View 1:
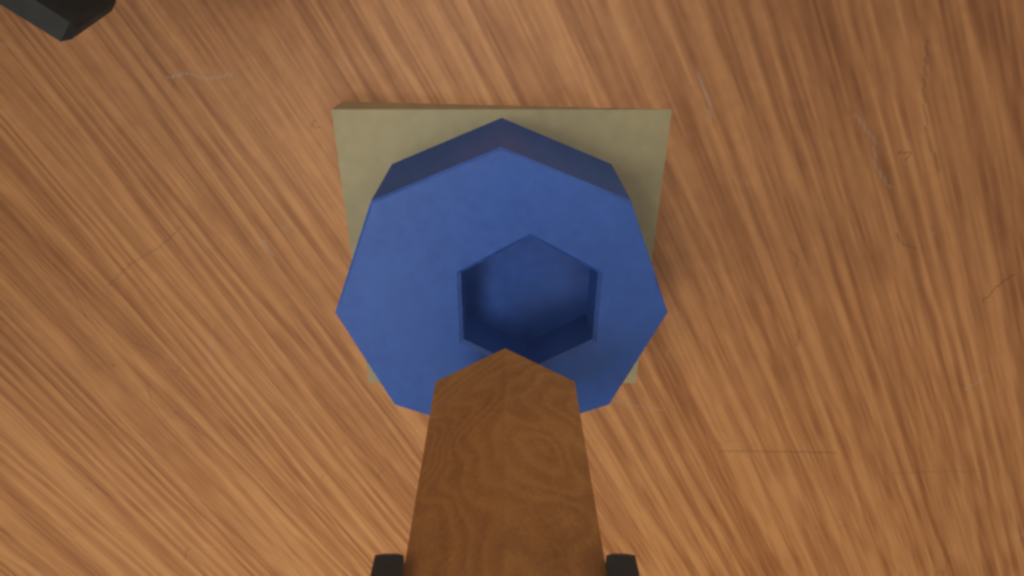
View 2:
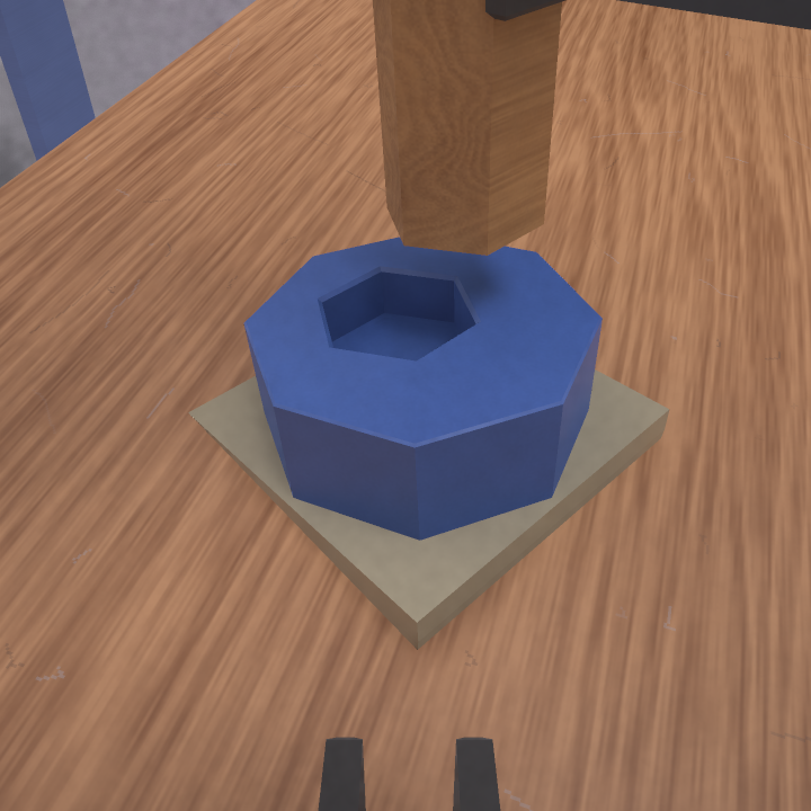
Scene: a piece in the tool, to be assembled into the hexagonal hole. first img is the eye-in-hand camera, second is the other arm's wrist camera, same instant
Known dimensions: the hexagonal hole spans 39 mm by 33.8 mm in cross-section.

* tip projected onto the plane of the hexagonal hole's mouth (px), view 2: (463, 291)
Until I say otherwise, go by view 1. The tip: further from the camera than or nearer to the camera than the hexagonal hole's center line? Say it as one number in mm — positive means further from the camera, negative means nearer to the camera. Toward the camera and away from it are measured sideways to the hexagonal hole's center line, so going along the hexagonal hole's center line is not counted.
16.4
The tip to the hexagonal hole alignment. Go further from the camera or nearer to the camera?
nearer
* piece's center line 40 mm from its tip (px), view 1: (505, 561)
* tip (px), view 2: (463, 215)
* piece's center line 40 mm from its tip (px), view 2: (464, 26)
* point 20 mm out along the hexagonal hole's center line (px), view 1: (531, 354)
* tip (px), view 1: (505, 413)
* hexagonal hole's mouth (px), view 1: (528, 308)
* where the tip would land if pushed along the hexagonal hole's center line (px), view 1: (505, 362)
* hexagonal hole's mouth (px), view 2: (396, 309)
